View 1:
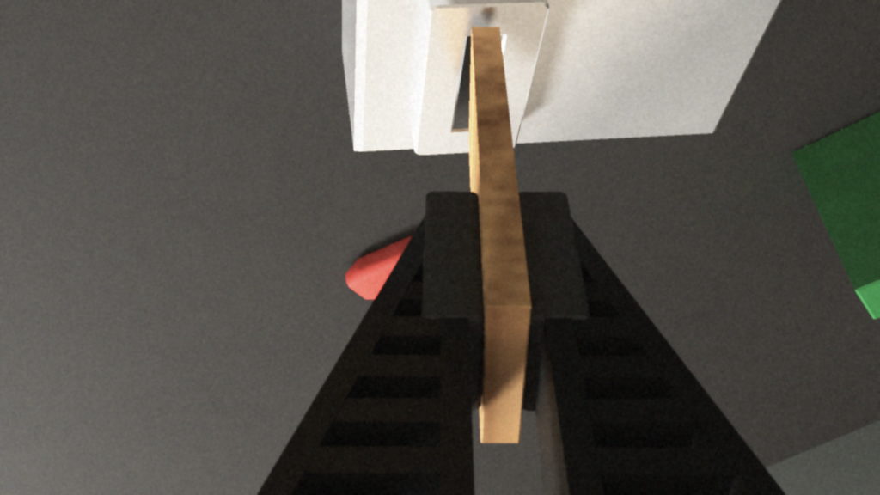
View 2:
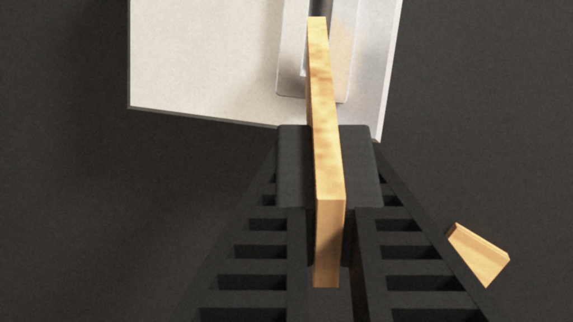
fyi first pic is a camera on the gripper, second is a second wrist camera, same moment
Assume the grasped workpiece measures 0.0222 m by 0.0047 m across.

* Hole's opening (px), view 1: (477, 86)
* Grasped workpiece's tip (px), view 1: (483, 85)
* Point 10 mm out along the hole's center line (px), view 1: (486, 127)
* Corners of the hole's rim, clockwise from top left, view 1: (467, 38), (503, 36), (485, 129), (453, 130)
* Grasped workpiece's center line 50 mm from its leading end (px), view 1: (496, 265)
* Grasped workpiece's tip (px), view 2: (314, 55)
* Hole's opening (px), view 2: (317, 32)
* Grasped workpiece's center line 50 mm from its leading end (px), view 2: (323, 171)
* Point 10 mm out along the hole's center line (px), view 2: (313, 37)
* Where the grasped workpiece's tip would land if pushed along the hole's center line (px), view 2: (316, 52)
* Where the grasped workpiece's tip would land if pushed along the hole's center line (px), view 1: (478, 65)

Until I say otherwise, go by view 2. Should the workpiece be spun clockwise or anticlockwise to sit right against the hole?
clockwise

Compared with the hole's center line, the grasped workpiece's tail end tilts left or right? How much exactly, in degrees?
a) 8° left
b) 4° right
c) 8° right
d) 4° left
c

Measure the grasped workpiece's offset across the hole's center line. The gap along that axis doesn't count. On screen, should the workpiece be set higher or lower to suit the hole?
higher

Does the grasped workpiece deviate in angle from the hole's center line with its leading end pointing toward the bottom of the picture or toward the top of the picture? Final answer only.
Up

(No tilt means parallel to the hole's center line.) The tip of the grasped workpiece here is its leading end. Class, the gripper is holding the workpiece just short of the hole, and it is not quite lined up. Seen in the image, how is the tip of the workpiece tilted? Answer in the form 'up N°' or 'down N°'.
up 19°

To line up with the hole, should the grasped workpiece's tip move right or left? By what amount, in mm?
Right, 0.1 mm

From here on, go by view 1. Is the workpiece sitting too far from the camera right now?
No

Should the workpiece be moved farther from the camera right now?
Yes

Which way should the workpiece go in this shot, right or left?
It should go left.

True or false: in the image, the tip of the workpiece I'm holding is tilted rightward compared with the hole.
True

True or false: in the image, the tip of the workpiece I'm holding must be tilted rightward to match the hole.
False
